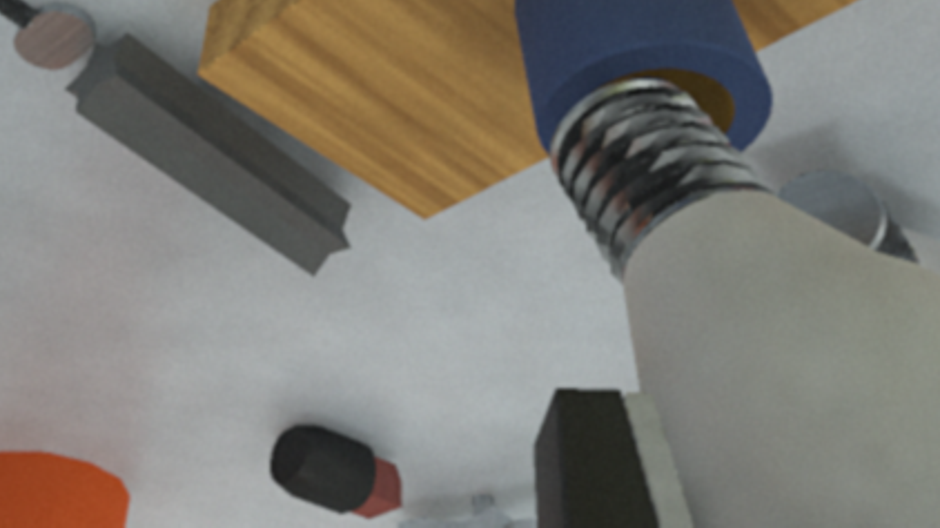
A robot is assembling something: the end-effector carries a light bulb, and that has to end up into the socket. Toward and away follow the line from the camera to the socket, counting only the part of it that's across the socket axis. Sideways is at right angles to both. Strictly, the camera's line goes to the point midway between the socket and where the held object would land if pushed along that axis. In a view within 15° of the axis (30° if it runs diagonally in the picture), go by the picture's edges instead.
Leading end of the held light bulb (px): (618, 134)
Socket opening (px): (652, 120)
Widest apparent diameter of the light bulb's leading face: 144 px
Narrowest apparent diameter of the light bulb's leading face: 94 px
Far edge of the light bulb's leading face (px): (633, 177)
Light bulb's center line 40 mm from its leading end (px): (892, 510)
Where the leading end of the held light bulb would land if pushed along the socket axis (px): (611, 108)
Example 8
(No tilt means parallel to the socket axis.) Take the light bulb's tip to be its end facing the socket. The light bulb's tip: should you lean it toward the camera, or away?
toward
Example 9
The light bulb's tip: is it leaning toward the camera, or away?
away
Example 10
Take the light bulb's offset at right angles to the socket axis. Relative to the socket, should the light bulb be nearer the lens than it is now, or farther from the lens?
Farther
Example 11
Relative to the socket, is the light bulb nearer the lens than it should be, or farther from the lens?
Nearer
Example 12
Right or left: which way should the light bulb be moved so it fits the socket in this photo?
right
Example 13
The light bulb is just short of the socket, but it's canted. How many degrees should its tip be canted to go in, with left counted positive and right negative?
-17°
